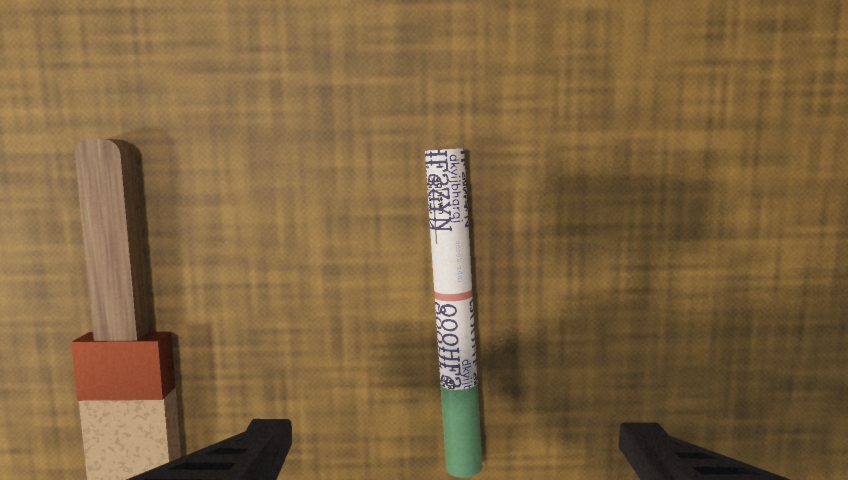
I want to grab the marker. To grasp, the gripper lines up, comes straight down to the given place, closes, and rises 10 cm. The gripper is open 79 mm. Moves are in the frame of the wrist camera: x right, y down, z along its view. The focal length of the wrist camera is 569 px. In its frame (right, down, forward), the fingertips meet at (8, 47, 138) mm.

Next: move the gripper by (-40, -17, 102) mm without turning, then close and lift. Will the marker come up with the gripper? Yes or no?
No

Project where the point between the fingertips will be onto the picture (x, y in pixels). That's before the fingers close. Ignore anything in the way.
(346, 309)

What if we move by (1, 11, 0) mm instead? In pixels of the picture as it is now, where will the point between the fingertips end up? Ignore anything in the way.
(459, 479)

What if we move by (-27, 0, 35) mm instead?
(359, 393)
